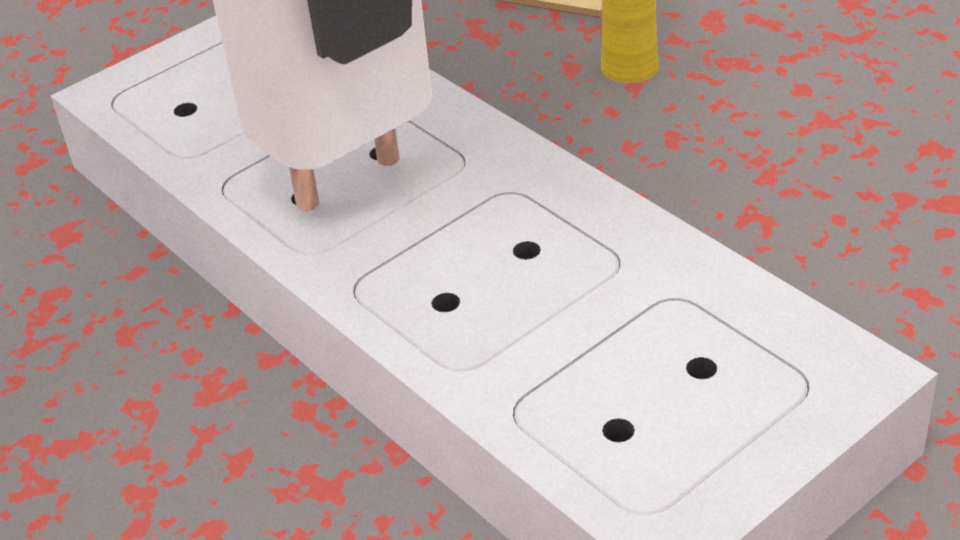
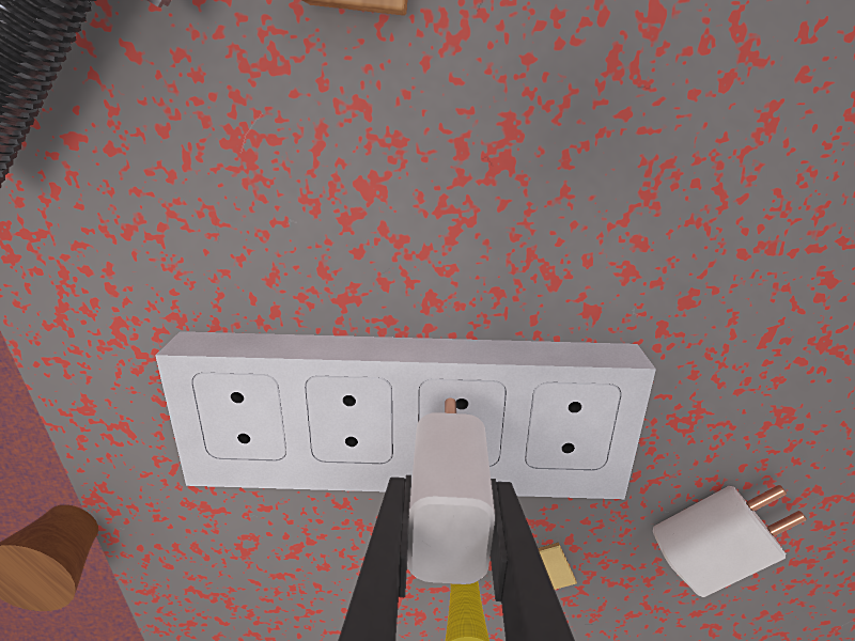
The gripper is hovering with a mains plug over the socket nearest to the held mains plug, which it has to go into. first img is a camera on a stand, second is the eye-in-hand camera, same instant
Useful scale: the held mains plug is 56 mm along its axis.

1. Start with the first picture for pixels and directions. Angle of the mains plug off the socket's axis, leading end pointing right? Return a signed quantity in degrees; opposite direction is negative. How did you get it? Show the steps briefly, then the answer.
Leading end at (349, 182)
20 mm back along its center line: (334, 96)
If it were straight, that would be at (334, 96)
The difference has a component of 0.6 px right
At about 5.54 px/mm, that's 0.6 / 5.54 = 0.1 mm
Its rear end leans asin(0.1 / 20) = 0° that way
Answer: 0
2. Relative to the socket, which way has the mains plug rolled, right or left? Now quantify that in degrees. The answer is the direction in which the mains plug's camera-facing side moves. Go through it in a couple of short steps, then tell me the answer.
Across its leading end, its midline runs from (299, 210) to (397, 156)
Matched to the socket, that would run from (300, 210) to (396, 155)
So it's rolled about 1° left
Answer: 1 degree left
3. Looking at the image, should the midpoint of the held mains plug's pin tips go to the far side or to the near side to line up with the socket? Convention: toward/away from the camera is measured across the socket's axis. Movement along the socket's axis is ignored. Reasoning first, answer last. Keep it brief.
The first picture: leading end at (349, 182), socket at (343, 174)
The second picture: leading end at (448, 423), socket at (460, 424)
Let g be the gap along the axis, d the offset away from the first picture's camera, and s the offset to the right in the first picture
s ≈ 0.8 mm
In the first picture it looks -1.6 mm out along the axis: 0.8 g + 0.6 d = -1.6
In the second picture it looks -4.3 mm across the axis (right is positive): 0.8 d - 0.59 s = -4.3
Solving: g = 1.6 mm, d = -4.8 mm
Answer: Far side
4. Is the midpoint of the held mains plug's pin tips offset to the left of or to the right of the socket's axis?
Right
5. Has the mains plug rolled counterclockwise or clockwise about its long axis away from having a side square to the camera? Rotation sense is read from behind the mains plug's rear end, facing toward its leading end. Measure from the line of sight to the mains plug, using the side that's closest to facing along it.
Counterclockwise
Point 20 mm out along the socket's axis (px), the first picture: (328, 89)
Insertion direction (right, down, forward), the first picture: [0.08, 0.75, 0.66]
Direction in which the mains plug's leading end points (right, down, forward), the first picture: [0.07, 0.74, 0.67]
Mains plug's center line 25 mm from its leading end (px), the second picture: (449, 468)
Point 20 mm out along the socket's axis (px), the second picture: (462, 460)
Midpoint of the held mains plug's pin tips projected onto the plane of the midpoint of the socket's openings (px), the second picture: (448, 420)
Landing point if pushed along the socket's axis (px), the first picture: (350, 189)
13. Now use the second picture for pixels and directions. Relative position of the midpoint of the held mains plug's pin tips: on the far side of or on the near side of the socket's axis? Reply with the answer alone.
Near side
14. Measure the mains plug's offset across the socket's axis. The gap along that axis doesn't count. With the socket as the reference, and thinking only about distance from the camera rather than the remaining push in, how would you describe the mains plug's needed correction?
Further from the camera
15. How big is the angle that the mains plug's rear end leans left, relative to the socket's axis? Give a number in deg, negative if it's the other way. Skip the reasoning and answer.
1
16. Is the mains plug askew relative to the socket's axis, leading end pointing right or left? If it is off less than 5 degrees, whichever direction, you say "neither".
neither
